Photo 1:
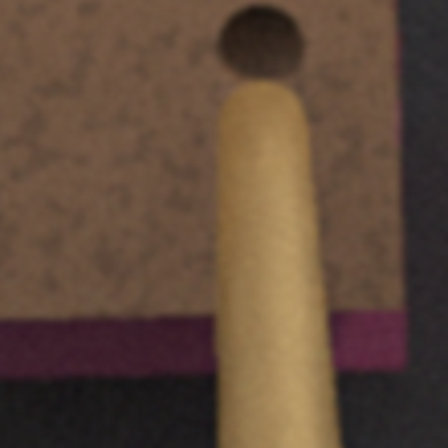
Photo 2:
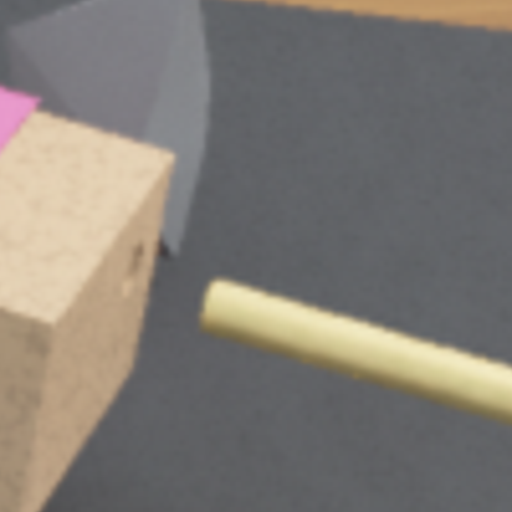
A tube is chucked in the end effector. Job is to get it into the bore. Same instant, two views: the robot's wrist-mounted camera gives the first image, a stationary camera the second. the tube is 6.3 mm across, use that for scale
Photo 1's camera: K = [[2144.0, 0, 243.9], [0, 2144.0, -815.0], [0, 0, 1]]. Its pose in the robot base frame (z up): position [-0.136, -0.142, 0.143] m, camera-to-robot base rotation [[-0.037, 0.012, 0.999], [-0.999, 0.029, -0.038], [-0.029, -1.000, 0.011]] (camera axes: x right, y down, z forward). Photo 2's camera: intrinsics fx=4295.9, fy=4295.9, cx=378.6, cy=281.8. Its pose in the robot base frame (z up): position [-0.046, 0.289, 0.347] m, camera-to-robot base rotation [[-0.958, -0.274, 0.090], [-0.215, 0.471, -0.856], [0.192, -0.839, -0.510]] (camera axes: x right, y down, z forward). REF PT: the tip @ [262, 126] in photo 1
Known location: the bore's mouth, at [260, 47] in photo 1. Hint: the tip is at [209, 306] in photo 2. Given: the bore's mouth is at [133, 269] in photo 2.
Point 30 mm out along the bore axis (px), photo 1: [258, 236]
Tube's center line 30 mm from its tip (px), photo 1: [273, 349]
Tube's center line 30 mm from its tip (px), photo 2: [447, 378]
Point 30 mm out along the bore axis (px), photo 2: [368, 344]
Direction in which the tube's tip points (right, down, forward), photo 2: [-0.95, -0.29, 0.11]
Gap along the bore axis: 10.0 mm
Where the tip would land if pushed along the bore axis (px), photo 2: [130, 281]
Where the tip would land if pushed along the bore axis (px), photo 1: [262, 70]
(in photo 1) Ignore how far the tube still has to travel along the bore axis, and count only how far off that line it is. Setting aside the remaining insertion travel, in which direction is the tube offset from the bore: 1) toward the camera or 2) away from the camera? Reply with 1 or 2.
2
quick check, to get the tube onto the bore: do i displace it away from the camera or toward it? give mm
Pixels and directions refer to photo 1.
toward the camera, 1.7 mm
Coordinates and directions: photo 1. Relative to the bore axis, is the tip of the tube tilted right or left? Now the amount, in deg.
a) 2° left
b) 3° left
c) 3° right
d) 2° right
a
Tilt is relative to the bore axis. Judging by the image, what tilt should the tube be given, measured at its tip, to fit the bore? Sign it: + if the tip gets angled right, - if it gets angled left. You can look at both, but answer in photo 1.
2°
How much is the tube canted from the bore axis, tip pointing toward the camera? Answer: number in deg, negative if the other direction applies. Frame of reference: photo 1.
0
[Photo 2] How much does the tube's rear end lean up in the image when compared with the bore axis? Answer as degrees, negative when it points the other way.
1
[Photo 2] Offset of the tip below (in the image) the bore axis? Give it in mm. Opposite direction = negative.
1.4
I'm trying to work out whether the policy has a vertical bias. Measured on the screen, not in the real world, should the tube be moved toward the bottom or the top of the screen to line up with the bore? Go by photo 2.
Top
